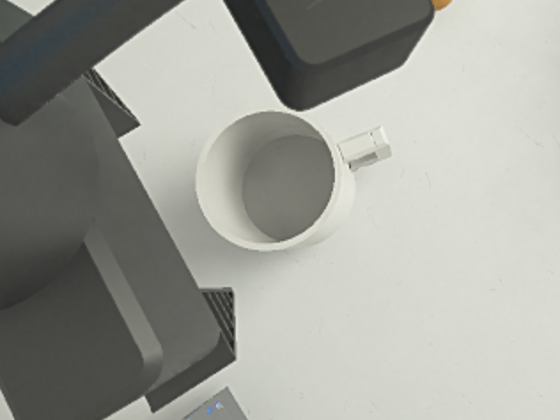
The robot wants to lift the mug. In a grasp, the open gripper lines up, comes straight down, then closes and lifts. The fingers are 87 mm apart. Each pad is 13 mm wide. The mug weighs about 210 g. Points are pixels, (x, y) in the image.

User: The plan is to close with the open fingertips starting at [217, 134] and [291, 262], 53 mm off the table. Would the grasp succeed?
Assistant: Yes.
